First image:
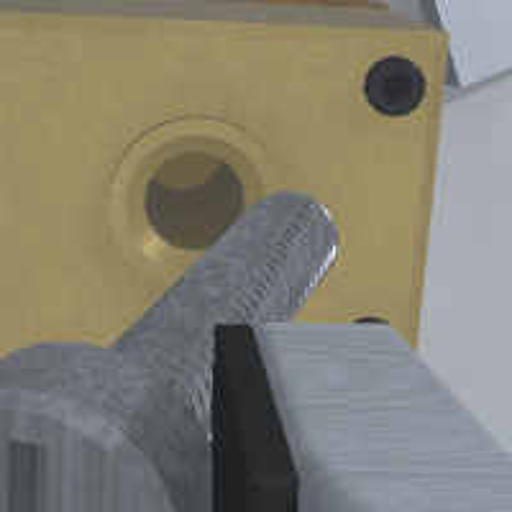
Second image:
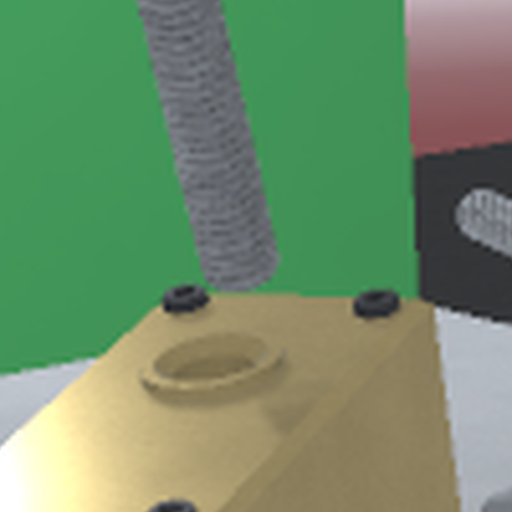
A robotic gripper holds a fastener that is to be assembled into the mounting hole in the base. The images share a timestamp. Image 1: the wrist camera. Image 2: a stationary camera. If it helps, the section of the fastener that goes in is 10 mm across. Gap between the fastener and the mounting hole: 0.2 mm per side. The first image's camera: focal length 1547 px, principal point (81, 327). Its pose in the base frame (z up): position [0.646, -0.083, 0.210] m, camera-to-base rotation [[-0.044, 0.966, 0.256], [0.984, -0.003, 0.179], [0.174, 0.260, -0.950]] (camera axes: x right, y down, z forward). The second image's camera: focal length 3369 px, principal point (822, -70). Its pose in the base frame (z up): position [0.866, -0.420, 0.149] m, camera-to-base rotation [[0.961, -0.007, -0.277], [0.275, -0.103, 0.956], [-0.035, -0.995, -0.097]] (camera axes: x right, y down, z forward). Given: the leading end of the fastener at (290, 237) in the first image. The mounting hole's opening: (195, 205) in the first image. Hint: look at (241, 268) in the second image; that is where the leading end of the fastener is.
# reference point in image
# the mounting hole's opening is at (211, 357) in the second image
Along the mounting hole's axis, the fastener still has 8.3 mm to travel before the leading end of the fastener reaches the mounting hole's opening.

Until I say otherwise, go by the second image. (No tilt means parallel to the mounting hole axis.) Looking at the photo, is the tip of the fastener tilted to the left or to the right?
To the right.
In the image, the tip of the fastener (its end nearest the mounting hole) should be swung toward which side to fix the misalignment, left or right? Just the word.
left
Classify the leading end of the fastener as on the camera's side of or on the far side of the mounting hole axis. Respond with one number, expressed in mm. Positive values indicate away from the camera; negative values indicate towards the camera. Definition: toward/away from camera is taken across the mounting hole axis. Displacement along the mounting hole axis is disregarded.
7
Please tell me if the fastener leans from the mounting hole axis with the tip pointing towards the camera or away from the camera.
away
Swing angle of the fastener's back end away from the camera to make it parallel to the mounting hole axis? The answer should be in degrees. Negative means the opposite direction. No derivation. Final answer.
20
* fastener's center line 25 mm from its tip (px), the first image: (220, 319)
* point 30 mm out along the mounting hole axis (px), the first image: (211, 269)
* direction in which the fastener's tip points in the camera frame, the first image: [0.36, -0.32, 0.88]
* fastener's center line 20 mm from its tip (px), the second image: (213, 148)
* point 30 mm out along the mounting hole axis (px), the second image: (176, 133)
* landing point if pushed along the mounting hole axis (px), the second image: (250, 328)
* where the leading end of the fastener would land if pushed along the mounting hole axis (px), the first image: (282, 221)
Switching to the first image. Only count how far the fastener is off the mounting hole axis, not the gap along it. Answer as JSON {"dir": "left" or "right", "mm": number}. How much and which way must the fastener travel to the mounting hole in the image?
{"dir": "left", "mm": 9}
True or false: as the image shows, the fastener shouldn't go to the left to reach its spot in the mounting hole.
False
